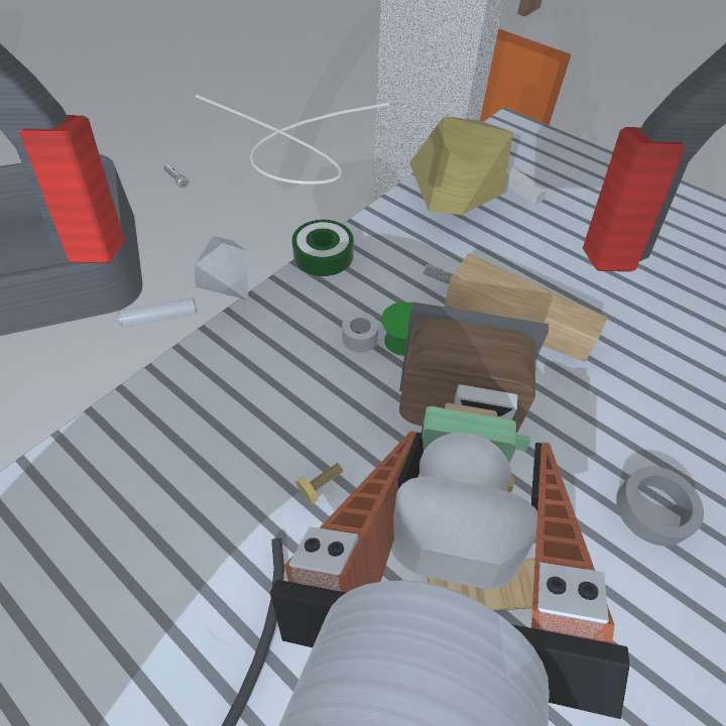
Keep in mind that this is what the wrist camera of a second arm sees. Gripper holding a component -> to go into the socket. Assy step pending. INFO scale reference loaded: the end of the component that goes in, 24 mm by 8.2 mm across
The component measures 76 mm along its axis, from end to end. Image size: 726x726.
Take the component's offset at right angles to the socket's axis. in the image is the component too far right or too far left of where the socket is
too far left
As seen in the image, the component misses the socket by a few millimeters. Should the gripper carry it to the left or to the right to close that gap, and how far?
To the right, 7 mm
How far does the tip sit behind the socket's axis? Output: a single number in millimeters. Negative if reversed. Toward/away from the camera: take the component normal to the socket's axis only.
0
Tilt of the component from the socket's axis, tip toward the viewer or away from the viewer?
Away
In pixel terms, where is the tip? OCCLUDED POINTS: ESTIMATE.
(469, 412)
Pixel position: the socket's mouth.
(484, 408)
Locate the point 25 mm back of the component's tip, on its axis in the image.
(466, 456)
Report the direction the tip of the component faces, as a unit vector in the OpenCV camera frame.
[0.20, -0.70, 0.68]
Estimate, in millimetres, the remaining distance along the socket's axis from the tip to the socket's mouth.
2 mm
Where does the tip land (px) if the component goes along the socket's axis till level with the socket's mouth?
(470, 407)
